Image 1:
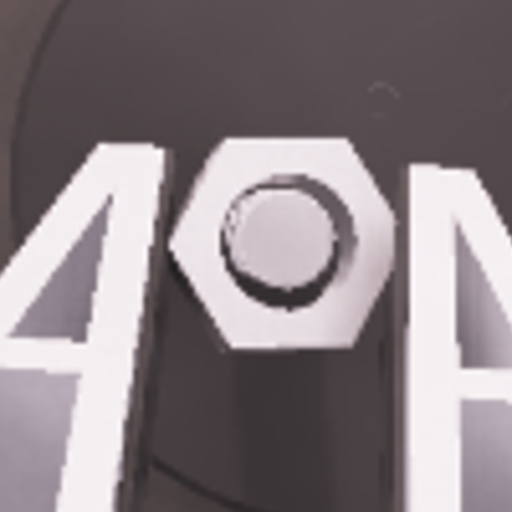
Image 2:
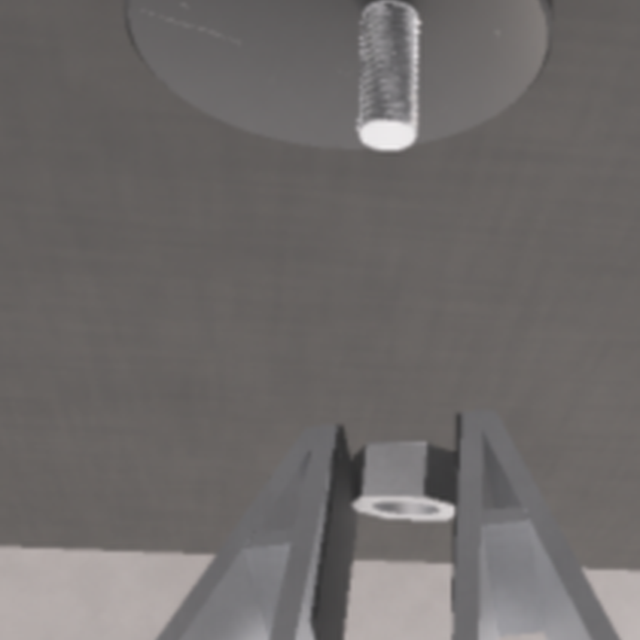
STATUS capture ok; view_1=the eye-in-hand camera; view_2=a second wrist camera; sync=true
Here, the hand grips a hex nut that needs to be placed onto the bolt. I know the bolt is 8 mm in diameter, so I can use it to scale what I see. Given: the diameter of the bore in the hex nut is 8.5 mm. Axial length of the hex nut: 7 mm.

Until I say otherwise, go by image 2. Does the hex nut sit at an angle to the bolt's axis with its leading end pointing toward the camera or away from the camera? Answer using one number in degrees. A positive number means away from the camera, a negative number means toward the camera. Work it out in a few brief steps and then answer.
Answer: If it were straight, the hex nut would be seen about 70° from end-on
It's seen about 77° from end-on
Its tail end leans 77 - 70 = 7° away from the camera, so its leading end points toward the camera
Answer: -7

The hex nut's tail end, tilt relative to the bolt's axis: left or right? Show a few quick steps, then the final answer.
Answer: Leading end at [409, 454]
10 mm back along its center line: [403, 534]
If it were straight, that would be at [408, 532]
The difference has a component of 4.3 px left
At about 8.23 px/mm, that's 4.3 / 8.23 = 0.5 mm
Its tail end leans asin(0.5 / 10) = 3° that way, so its leading end points right
Answer: left
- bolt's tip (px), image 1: [285, 239]
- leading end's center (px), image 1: [273, 249]
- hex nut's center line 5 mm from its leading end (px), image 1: [284, 243]
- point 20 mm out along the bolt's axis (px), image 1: [304, 244]
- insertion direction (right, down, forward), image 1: [-0.14, 0.02, 0.99]
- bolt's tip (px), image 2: [387, 135]
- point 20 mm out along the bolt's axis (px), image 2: [383, 267]
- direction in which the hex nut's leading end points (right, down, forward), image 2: [0.05, -0.96, 0.27]
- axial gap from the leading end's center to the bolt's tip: 46.1 mm
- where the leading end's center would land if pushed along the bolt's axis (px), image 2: [415, 134]
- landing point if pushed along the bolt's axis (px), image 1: [236, 236]

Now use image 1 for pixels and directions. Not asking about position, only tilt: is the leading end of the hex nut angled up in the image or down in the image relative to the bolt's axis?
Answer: down

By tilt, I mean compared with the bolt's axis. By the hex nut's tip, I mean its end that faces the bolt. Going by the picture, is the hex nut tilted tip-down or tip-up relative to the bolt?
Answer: tip-down
